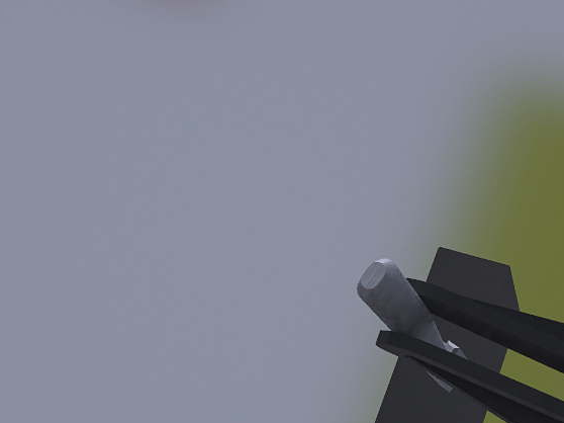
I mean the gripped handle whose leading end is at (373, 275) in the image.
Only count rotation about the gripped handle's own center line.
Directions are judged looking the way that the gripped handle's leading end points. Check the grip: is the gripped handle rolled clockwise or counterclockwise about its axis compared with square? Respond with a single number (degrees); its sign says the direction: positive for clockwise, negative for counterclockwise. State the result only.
-18

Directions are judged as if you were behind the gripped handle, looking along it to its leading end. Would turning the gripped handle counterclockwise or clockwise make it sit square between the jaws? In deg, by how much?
18 degrees clockwise

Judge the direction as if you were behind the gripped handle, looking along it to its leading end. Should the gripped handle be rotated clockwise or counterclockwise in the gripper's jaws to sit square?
clockwise
